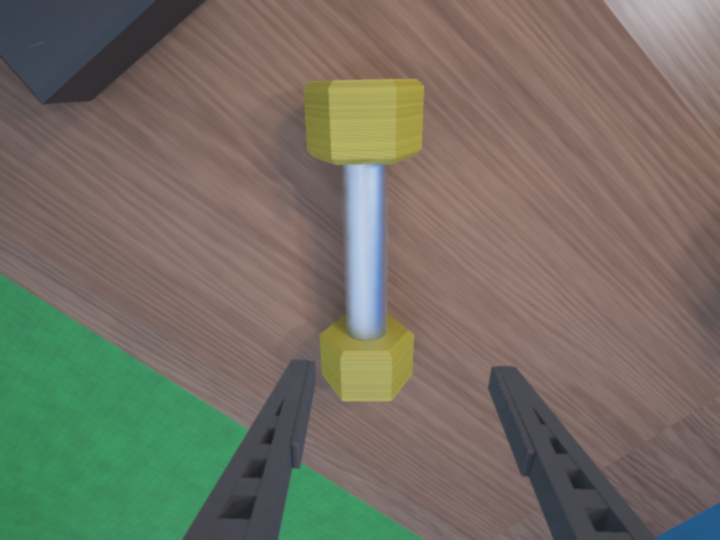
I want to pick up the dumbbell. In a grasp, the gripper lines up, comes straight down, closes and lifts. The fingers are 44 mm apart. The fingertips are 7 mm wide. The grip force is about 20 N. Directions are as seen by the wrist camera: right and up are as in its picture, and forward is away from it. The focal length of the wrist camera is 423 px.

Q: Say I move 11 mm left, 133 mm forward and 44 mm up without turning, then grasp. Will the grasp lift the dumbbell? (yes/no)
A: yes

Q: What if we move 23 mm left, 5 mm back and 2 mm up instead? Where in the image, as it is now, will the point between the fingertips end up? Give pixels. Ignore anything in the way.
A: (307, 371)

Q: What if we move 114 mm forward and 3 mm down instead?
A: (380, 325)

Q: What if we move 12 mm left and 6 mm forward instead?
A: (355, 368)

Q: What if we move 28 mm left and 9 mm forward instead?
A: (298, 365)

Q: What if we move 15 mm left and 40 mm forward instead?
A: (347, 346)

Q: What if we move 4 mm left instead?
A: (385, 375)
